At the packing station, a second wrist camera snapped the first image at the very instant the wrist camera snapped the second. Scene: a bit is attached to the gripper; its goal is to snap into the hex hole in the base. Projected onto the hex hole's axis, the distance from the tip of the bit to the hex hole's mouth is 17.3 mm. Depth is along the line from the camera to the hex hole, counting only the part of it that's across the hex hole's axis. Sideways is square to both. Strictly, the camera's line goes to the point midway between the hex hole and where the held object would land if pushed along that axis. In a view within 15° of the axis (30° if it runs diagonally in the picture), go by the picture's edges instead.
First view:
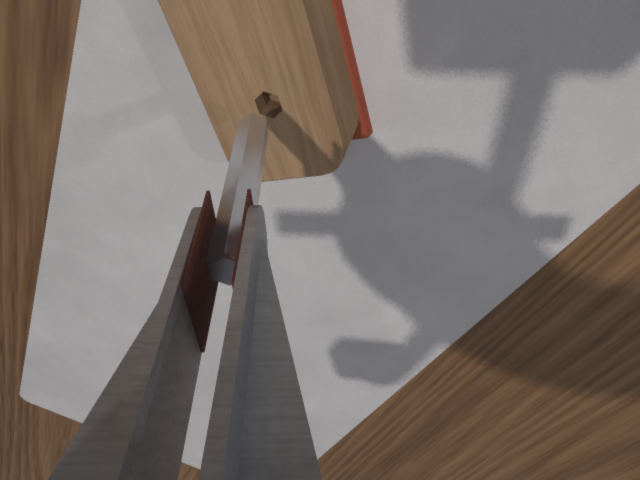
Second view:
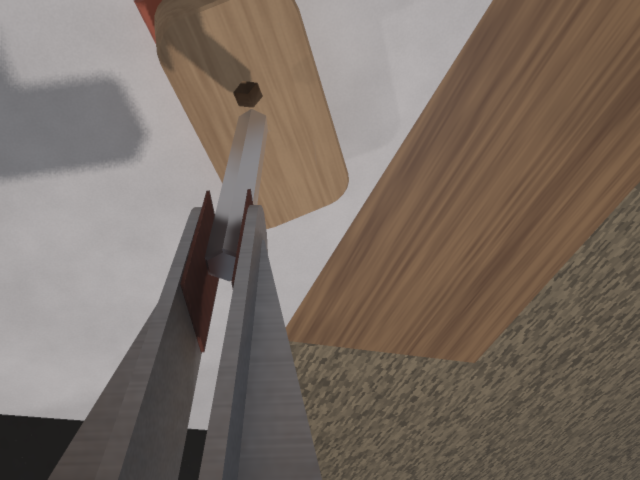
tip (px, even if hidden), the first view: [254, 126]
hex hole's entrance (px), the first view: [268, 105]
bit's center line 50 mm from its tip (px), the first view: [234, 229]
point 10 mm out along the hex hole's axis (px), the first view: [258, 119]
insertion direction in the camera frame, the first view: [0.25, -0.64, 0.73]
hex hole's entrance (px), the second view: [248, 94]
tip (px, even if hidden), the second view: [253, 122]
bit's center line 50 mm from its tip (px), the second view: [234, 224]
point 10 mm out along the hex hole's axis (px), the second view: [253, 107]
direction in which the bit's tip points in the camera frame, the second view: [-0.01, -0.65, 0.76]
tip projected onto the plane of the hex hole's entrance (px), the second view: [244, 99]
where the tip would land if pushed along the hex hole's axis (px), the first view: [272, 101]

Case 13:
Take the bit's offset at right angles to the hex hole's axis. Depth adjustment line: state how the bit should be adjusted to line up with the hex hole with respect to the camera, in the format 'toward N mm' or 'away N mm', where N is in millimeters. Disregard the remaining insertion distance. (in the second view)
toward 1.1 mm

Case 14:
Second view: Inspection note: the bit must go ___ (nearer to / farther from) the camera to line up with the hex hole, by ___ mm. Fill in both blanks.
Nearer to, 1.1 mm

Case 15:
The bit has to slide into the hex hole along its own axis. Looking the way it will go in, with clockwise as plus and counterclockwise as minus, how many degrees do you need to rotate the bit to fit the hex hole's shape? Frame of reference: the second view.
-14°

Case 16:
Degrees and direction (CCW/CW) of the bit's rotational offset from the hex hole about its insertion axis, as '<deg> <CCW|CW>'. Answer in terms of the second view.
14 CW

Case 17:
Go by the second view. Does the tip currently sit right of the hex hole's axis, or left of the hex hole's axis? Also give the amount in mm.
left, 1.6 mm

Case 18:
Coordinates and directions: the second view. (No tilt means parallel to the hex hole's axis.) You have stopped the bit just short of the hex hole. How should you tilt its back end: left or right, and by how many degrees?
Right, 15°

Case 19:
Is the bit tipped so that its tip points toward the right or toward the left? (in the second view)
Its tip points toward the right.

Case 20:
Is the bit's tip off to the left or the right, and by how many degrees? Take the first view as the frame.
The left, 12°

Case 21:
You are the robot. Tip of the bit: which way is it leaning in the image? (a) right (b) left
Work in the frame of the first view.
b
